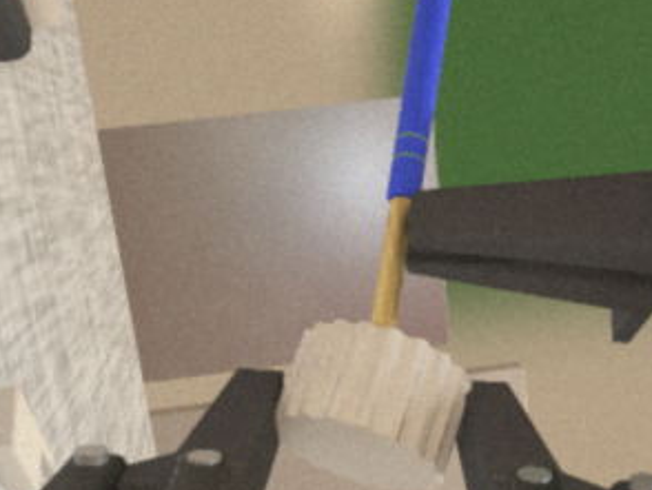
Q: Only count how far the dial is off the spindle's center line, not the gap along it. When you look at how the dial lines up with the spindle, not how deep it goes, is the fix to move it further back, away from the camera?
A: Yes
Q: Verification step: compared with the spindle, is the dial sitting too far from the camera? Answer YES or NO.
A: NO
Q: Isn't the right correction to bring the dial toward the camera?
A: No
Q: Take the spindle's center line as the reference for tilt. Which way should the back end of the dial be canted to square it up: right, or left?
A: It should be canted right.
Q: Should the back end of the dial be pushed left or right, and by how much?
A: Right, 9.3°
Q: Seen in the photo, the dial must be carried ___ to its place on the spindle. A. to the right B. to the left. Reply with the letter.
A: B
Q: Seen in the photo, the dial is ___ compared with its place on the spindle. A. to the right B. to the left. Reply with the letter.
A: A
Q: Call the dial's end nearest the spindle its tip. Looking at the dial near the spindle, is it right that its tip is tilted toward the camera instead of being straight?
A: No
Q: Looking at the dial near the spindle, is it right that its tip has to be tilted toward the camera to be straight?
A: Yes
